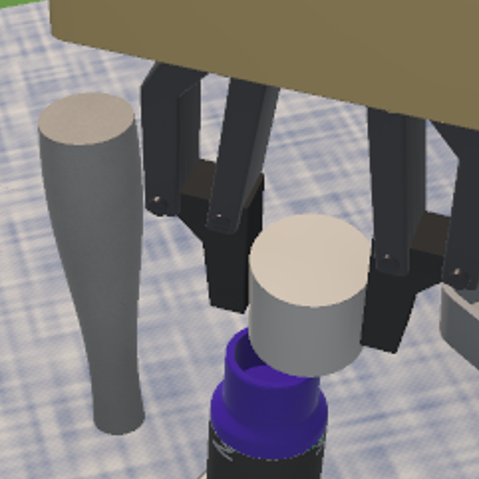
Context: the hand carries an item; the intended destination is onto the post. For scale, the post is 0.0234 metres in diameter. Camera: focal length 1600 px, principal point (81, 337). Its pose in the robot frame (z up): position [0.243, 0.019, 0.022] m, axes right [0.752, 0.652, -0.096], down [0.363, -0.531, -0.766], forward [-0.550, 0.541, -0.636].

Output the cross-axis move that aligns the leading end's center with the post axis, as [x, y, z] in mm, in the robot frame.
[-5.0, -6.0, 0.5]
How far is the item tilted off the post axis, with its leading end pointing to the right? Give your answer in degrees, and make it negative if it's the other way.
2
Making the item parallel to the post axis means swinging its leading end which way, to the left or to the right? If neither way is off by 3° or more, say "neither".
neither
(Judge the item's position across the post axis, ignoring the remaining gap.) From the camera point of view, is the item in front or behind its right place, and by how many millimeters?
Behind, 2.5 mm
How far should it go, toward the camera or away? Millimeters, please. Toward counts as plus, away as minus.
+2.5 mm
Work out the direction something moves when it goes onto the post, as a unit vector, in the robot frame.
[-0.10, 0.00, -0.99]
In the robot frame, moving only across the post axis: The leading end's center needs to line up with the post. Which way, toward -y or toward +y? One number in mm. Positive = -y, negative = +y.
6.0
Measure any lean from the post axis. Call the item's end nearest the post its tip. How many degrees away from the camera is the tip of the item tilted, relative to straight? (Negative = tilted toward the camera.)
8°
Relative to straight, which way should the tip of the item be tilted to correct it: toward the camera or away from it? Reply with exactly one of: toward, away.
toward
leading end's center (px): (307, 331)
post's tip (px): (273, 354)
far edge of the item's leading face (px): (310, 287)
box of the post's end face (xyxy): [227, 322, 320, 387]
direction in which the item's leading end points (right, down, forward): [0.07, 0.62, 0.78]
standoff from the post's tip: 6.3 mm
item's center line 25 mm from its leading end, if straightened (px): (315, 251)
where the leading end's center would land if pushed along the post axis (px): (305, 350)
